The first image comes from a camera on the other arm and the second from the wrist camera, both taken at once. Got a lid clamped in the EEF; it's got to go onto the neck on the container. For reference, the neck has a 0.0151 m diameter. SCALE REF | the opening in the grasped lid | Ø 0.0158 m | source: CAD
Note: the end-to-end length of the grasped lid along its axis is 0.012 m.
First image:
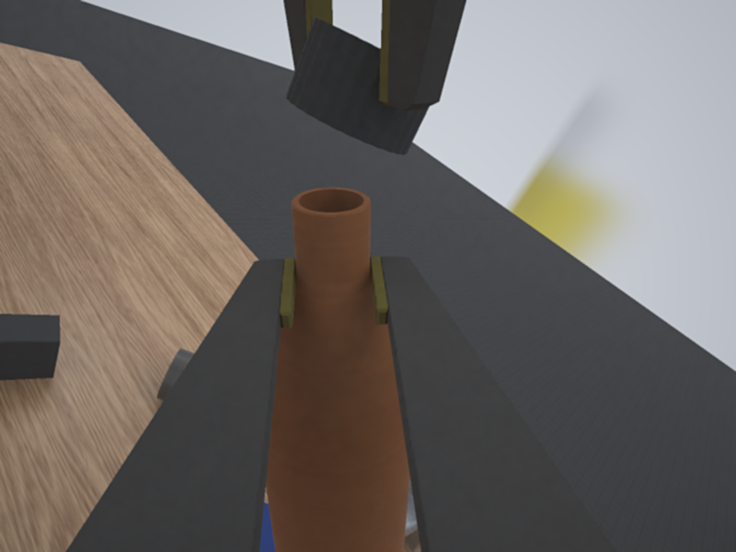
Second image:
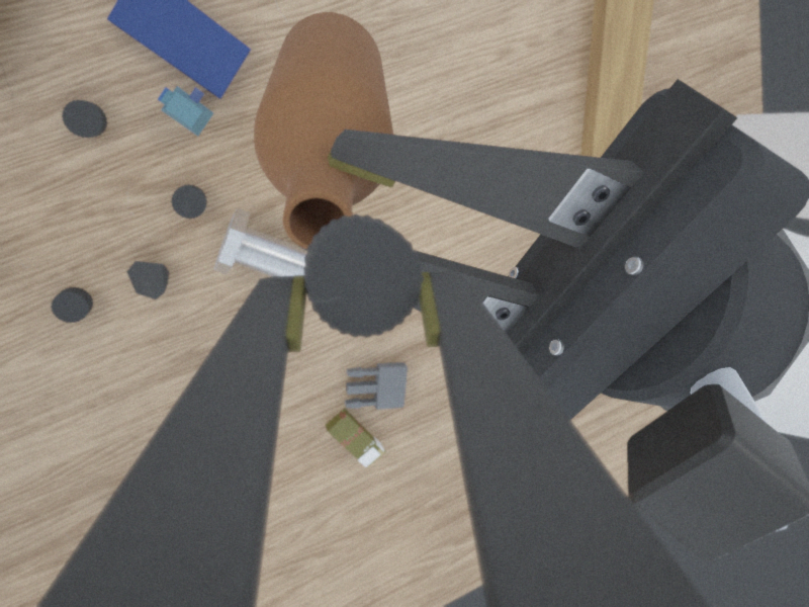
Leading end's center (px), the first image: [347, 125]
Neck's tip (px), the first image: [331, 200]
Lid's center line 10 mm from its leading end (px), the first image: [374, 62]
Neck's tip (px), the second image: [318, 223]
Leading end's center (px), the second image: [357, 267]
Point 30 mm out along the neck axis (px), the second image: [309, 314]
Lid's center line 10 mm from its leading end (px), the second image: [364, 279]
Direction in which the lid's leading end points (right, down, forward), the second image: [-0.21, -0.28, 0.94]
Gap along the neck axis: 15.5 mm
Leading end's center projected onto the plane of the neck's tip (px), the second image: [356, 225]
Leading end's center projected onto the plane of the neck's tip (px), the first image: [348, 215]
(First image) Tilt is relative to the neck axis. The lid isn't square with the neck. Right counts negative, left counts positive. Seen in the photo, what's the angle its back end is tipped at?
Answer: -24°
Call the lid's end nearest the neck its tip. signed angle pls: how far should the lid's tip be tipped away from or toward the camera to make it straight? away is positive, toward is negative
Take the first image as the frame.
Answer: +4°
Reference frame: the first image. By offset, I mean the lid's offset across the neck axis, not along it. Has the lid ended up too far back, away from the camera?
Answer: No
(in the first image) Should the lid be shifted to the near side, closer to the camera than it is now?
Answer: No
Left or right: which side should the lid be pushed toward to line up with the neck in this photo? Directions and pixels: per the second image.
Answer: left
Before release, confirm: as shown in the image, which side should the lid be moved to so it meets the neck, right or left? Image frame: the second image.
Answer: Left
